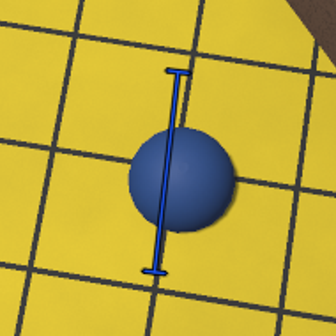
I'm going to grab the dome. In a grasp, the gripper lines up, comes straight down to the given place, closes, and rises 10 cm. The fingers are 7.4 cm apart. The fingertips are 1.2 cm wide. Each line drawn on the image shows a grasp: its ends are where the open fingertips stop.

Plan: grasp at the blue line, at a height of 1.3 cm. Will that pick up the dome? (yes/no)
no
